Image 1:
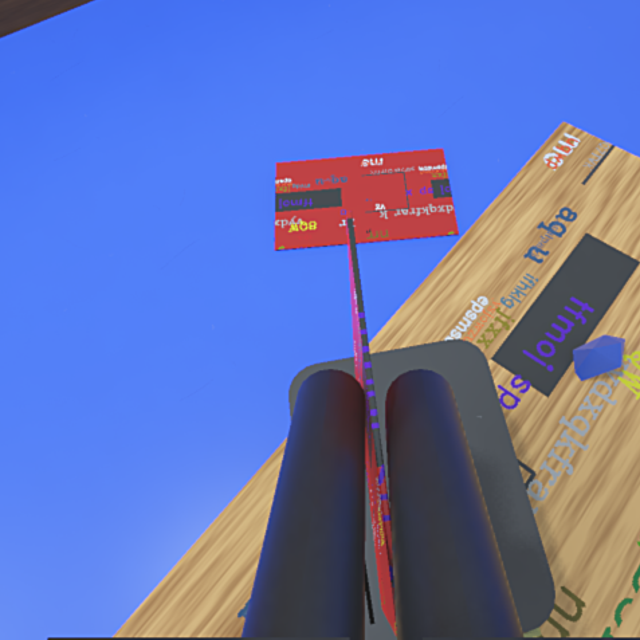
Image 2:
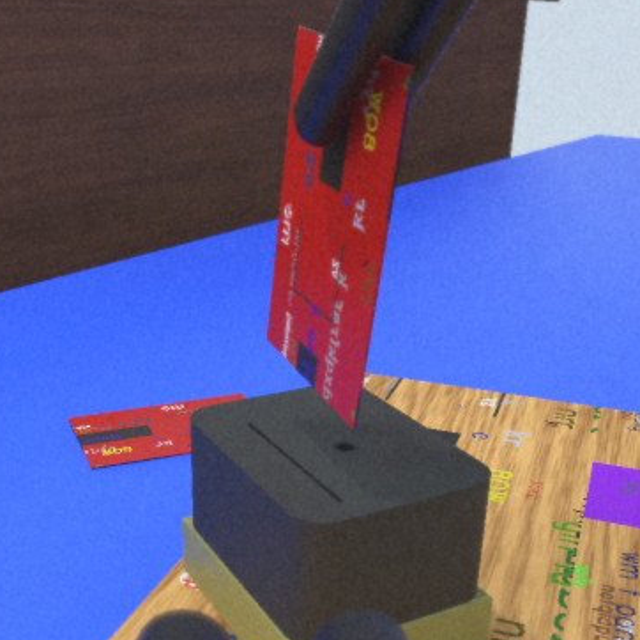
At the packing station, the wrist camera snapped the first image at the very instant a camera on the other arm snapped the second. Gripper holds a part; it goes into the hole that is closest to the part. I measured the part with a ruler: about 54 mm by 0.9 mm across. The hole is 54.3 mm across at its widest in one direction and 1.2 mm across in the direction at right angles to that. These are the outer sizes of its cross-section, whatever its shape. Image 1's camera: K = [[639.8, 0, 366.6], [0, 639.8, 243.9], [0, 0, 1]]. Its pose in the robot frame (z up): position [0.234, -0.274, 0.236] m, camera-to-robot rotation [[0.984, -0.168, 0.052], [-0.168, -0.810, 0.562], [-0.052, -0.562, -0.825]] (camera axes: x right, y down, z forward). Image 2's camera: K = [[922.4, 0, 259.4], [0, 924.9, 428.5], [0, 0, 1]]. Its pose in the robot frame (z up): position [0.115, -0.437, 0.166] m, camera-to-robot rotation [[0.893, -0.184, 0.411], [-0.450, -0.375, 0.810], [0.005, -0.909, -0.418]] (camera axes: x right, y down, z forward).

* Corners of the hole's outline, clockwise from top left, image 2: [248, 425], [252, 424], [341, 499], [337, 500]

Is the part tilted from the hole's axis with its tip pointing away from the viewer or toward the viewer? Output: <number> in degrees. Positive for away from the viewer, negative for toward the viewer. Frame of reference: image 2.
5

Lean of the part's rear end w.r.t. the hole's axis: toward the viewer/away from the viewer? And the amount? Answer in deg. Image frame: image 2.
Toward, 5 degrees
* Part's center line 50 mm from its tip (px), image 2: [330, 200]

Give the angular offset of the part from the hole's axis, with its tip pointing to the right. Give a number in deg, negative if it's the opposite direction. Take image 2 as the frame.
-5

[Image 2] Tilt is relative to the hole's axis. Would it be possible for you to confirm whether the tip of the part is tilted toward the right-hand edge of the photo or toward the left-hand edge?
It is tilted toward the left-hand edge.
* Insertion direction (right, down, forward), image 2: [-0.01, 0.91, 0.42]
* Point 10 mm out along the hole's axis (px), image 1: [352, 502]
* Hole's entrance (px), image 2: [291, 459]
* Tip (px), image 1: [369, 482]
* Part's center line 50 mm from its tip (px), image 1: [370, 444]

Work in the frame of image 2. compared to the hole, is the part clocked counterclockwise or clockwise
clockwise
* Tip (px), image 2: [307, 380]
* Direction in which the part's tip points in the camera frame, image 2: [-0.09, 0.86, 0.50]

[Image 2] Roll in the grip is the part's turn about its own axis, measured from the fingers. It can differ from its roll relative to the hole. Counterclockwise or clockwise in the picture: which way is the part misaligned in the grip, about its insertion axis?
counterclockwise
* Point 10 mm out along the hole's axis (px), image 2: [291, 427]

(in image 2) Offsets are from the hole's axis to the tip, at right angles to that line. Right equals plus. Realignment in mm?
-4.0 mm

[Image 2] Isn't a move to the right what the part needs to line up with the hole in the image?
No
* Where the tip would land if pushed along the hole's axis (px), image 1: [373, 503]

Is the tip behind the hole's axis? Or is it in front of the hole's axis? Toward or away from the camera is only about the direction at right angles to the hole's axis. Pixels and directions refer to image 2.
Behind

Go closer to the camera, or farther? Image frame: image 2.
Closer.
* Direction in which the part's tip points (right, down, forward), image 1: [0.00, 0.46, 0.89]
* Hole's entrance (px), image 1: [355, 510]
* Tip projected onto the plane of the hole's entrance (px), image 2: [305, 454]
